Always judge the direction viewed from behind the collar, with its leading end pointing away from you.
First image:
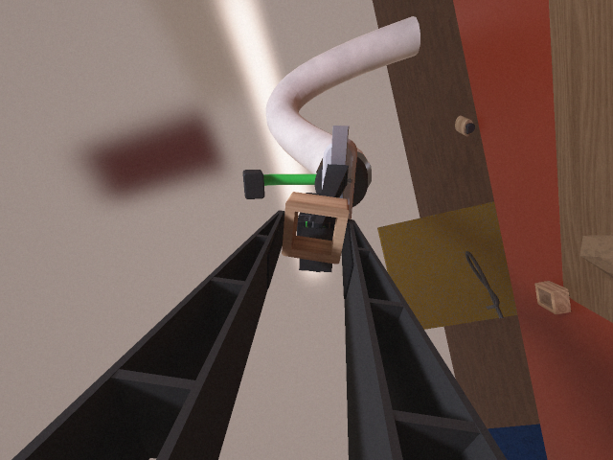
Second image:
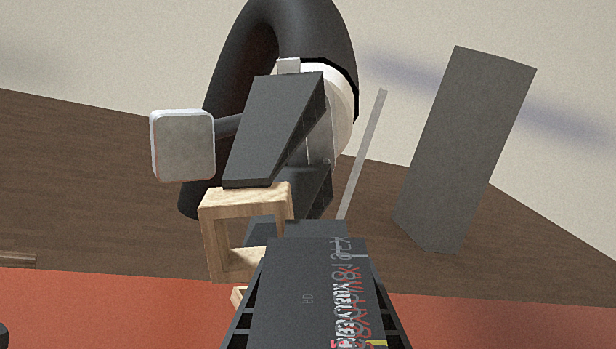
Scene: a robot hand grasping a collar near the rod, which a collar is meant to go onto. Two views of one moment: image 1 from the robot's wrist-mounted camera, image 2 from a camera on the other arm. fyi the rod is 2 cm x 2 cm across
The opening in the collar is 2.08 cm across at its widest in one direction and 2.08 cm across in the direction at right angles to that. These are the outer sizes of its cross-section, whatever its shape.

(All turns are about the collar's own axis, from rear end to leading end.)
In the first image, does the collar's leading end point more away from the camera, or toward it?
away
